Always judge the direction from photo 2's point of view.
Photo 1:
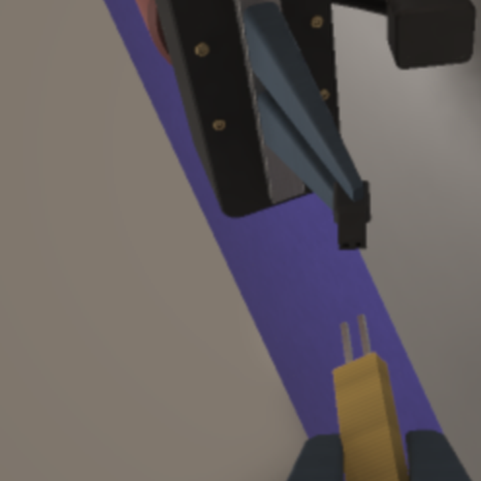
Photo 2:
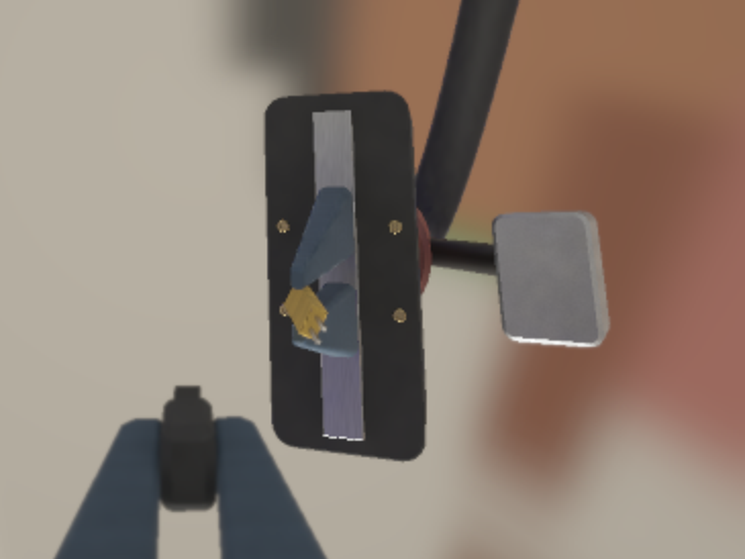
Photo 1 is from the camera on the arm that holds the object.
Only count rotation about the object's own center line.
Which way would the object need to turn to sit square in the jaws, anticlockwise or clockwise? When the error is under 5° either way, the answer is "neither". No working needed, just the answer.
Anticlockwise
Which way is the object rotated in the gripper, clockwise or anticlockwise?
Clockwise
